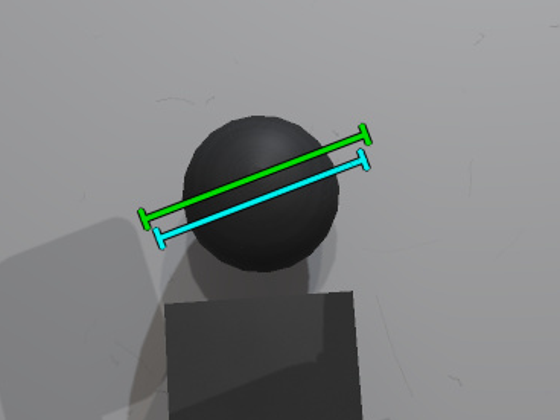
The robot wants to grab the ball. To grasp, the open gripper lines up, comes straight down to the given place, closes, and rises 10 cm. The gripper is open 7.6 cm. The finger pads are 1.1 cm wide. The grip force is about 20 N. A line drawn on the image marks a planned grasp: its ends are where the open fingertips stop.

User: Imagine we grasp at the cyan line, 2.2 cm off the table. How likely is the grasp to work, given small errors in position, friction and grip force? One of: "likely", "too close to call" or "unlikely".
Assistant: likely
